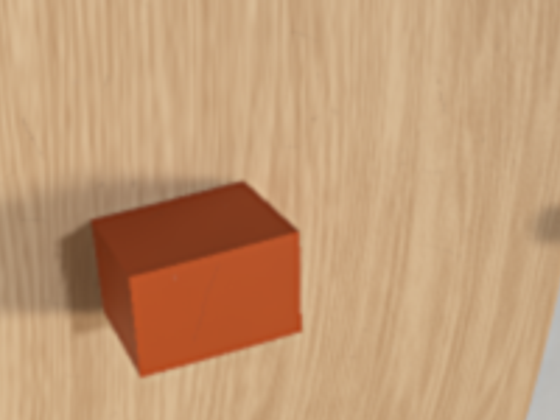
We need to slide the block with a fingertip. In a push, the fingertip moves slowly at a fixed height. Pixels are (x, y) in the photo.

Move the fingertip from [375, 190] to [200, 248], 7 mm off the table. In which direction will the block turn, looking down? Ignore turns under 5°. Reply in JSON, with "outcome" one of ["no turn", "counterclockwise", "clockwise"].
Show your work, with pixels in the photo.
In the photo, it goes mostly left.
The center of mass is at [196, 274]. Projected to the push's height, it's at [180, 255].
The push's line passes through the center of mass.
Pushing left, through the center of mass, slides it with almost no turn.
Answer: {"outcome": "no turn"}
